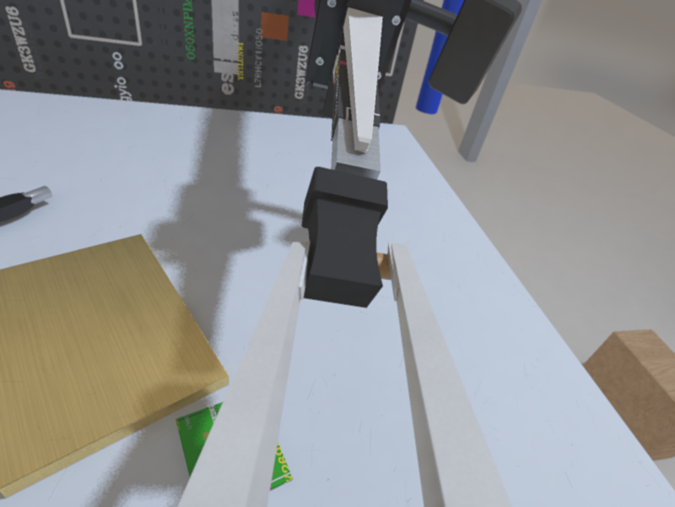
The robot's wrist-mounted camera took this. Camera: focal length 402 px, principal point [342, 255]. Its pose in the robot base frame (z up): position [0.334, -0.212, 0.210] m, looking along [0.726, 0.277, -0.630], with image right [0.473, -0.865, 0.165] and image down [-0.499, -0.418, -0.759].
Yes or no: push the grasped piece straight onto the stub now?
No. Swing the grasped piece's tail end 3 deg towards the camera, pivoting on its leading end. Shift the grasped piece 0.43 cm right and 0.20 cm away from the camera. Then push it straight on.
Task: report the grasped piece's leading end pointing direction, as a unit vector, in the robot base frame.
[0.83, 0.47, 0.29]
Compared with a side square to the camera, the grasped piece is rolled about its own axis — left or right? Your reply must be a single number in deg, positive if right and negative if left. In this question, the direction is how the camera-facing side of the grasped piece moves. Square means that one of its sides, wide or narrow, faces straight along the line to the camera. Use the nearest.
14
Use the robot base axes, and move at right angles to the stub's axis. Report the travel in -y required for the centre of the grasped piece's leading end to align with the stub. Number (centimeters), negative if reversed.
0.38
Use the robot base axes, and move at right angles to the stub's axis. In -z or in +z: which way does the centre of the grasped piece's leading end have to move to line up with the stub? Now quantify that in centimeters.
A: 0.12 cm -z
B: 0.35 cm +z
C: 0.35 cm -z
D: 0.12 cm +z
A
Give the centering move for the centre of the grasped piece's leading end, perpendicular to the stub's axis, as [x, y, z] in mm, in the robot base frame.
[2.5, -3.8, -1.2]
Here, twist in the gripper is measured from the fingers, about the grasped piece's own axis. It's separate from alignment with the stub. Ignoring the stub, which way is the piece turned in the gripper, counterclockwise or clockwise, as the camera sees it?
It's turned clockwise in the gripper.
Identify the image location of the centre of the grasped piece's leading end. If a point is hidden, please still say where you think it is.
[344, 193]
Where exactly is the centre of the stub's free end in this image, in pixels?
[354, 177]
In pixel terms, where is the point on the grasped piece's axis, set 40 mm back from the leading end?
[340, 279]
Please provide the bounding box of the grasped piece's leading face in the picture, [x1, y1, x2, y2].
[303, 164, 388, 217]
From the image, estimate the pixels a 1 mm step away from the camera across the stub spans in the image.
1.8
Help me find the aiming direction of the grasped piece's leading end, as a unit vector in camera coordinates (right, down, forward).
[0.03, -0.83, 0.55]
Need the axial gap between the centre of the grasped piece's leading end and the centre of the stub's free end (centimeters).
1.10 cm
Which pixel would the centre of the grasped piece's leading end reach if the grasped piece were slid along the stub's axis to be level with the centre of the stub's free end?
[344, 174]
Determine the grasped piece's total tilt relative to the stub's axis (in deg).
3 deg
